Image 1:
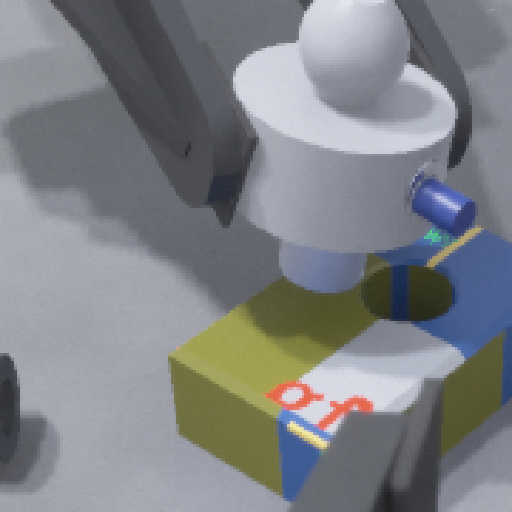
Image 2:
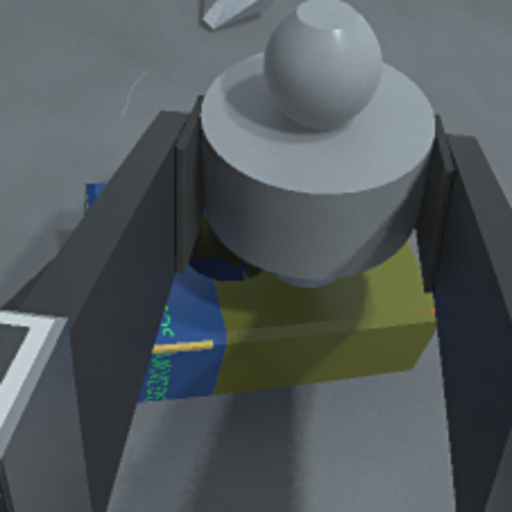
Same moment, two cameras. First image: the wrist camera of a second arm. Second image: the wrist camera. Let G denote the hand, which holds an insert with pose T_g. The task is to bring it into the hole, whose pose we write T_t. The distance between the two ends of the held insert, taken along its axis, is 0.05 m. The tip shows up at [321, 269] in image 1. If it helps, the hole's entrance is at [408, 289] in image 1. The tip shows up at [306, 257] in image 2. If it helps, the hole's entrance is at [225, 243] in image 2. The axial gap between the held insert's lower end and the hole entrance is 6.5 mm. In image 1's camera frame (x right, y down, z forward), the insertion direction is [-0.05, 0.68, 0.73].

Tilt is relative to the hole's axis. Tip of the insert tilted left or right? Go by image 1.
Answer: Left
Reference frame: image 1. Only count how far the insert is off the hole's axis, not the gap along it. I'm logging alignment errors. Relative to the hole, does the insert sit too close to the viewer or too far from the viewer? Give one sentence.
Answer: It sits too close to the viewer.
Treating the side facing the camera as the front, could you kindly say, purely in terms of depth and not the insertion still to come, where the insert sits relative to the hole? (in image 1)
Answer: In front of it
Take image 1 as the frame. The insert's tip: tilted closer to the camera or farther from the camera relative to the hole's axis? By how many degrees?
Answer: Closer, 4.0 degrees
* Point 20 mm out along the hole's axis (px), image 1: [407, 193]
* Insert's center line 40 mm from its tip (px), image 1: [353, 50]
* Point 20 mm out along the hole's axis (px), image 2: [244, 167]
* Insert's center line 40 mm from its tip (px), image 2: [322, 70]
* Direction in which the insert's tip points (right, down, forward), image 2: [-0.04, 0.73, 0.69]
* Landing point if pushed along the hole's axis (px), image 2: [298, 279]
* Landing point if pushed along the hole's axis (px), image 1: [322, 299]
